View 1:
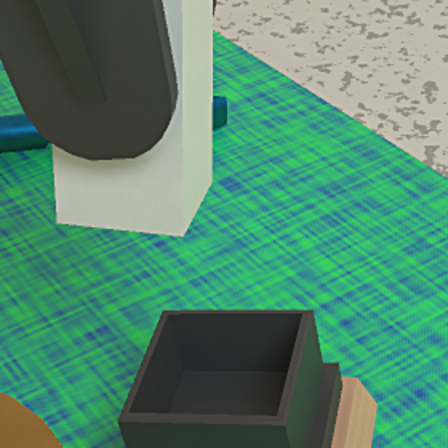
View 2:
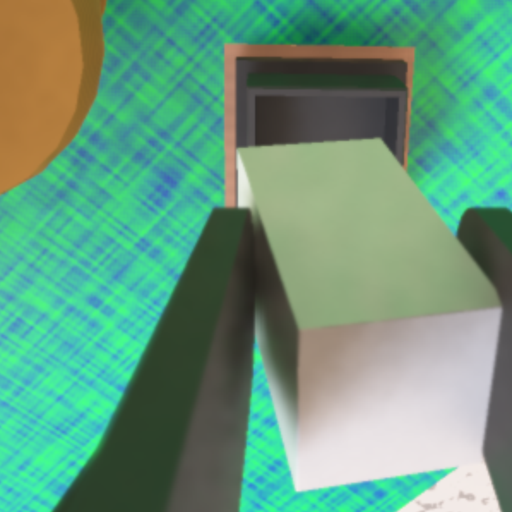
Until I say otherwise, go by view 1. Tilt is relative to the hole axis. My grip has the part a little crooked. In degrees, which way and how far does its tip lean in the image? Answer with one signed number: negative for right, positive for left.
12°
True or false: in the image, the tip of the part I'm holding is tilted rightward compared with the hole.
False
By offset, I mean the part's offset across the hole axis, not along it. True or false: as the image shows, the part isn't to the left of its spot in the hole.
False
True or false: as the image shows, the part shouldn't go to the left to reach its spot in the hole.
True
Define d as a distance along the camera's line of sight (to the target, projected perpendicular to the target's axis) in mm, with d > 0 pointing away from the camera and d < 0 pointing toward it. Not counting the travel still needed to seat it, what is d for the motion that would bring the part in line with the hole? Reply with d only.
3
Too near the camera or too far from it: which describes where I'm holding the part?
Too near the camera.
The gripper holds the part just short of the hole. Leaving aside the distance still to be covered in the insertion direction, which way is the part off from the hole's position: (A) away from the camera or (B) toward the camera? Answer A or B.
B
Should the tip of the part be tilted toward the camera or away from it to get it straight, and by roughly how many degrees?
Away from the camera, 5°
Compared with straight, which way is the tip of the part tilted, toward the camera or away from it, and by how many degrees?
Toward the camera, 5°
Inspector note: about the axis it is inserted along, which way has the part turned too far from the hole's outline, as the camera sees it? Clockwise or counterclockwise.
counterclockwise
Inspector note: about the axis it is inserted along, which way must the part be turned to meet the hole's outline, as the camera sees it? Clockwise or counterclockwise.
clockwise
